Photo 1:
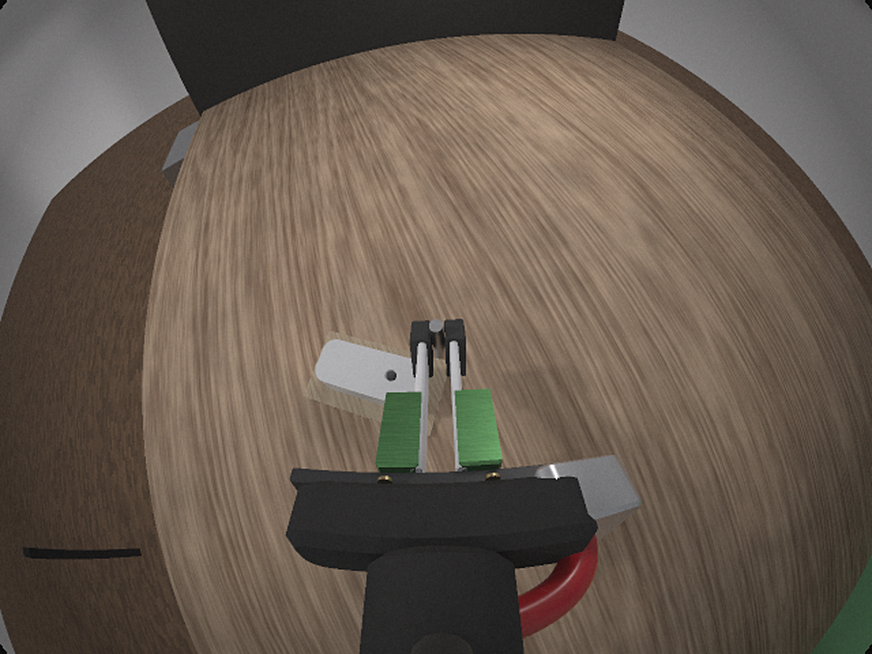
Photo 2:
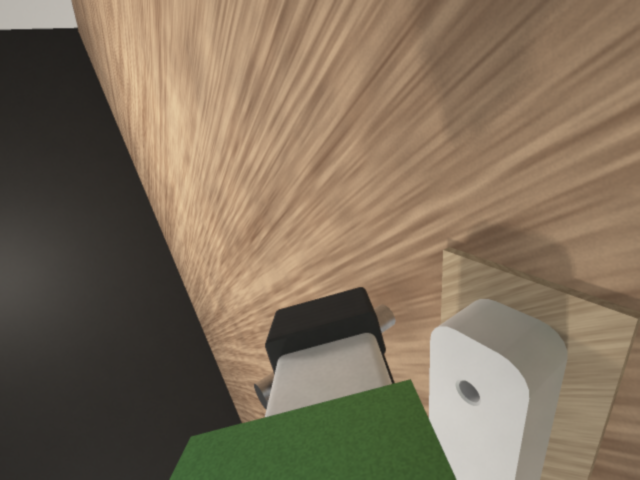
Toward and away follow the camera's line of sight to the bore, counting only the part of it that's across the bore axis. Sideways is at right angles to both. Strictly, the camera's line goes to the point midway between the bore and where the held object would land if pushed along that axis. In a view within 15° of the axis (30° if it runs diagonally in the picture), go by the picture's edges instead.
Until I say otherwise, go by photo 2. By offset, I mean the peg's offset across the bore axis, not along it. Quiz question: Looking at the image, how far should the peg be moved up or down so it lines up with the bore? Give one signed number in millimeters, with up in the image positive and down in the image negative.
-30 mm

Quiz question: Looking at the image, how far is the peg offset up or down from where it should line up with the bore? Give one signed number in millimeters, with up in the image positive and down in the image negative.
+30 mm

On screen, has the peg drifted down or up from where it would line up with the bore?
Up

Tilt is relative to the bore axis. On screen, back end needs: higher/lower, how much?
Higher, 2°
